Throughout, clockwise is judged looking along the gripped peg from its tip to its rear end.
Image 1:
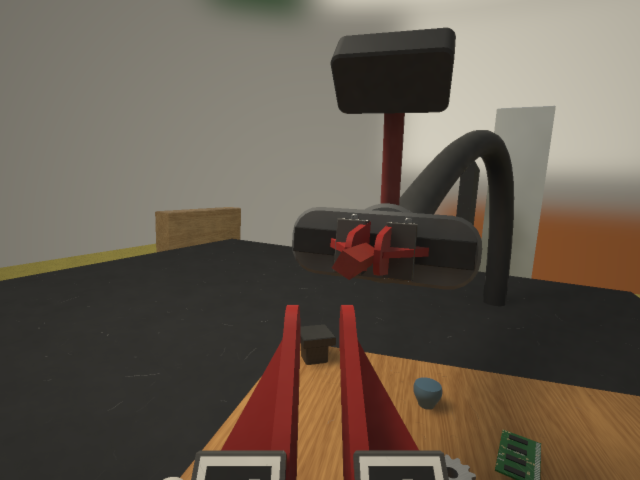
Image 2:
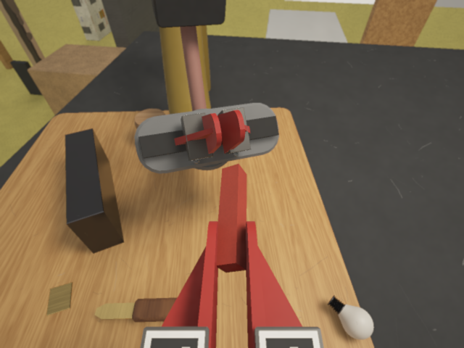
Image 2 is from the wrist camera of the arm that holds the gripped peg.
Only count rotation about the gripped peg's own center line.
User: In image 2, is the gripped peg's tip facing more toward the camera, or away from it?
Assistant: away

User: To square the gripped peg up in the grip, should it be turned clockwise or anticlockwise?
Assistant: anticlockwise

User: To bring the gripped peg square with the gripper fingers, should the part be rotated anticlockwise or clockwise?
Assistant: anticlockwise
